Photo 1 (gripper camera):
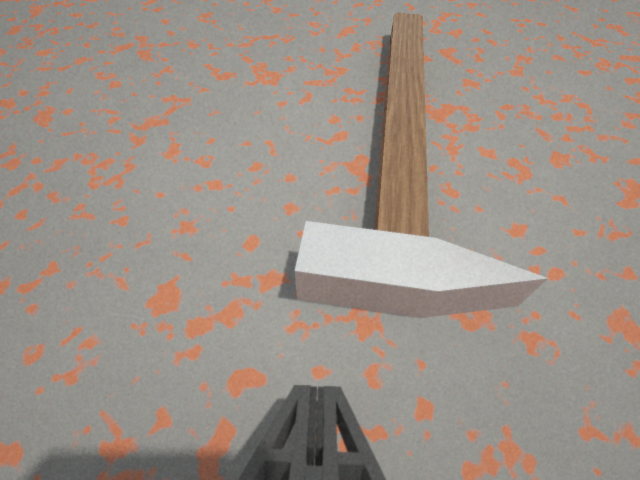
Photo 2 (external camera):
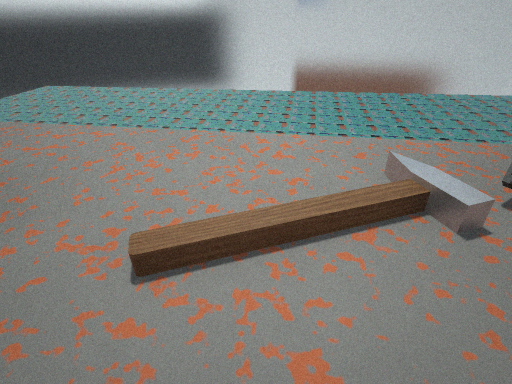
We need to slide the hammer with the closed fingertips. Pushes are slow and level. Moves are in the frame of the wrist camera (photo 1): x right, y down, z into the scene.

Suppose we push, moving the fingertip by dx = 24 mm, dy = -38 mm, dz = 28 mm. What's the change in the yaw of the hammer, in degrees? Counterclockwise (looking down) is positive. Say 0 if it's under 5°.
0

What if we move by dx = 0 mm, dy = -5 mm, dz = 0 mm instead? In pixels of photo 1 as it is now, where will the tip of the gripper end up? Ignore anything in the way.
[317, 377]
